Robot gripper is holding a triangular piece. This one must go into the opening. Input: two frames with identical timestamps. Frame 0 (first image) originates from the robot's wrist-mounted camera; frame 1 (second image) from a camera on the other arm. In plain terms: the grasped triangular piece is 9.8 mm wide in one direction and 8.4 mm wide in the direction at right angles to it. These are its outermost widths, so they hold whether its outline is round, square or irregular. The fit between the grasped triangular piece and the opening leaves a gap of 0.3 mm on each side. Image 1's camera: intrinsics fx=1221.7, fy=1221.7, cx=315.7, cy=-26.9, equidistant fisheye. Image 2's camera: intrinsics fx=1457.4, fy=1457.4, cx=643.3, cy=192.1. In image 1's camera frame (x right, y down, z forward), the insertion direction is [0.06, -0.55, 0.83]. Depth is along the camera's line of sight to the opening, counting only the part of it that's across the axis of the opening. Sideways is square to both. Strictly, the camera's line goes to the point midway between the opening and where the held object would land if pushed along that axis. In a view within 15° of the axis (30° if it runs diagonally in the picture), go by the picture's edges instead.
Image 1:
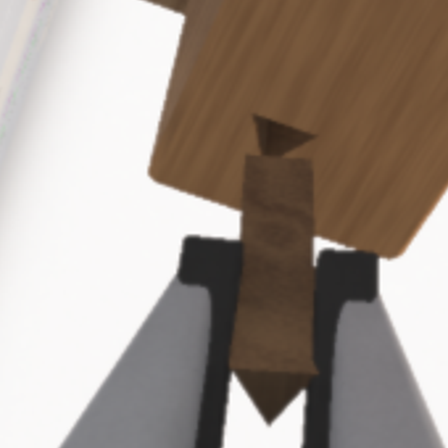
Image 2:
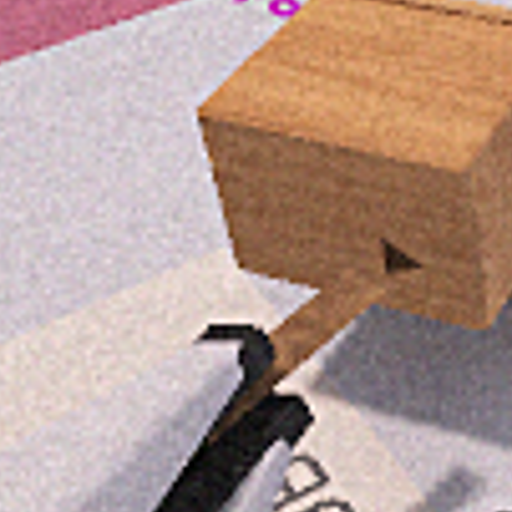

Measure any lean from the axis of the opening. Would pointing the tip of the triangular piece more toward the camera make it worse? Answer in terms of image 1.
No
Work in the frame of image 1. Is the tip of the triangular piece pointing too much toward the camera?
No
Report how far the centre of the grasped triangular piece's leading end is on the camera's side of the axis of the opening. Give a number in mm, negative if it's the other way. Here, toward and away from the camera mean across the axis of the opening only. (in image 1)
2
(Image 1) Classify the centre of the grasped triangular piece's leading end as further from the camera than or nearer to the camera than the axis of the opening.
Nearer
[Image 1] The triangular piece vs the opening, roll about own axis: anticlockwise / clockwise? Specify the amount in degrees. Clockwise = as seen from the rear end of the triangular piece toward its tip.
18° anticlockwise
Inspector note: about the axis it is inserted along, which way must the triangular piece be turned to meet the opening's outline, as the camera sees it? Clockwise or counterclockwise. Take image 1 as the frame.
clockwise
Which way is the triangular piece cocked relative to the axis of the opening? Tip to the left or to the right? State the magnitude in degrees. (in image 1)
2° left
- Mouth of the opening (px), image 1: (277, 138)
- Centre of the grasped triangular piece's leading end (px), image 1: (277, 173)
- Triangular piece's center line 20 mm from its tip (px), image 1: (275, 247)
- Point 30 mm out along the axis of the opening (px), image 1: (259, 285)
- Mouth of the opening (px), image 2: (397, 260)
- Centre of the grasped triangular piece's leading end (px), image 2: (367, 287)
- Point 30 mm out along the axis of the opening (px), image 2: (323, 359)
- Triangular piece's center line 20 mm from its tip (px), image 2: (296, 348)
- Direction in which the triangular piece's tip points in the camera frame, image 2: [0.57, -0.55, 0.61]
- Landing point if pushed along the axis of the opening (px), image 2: (390, 258)
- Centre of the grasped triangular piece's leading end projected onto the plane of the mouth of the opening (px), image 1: (282, 131)
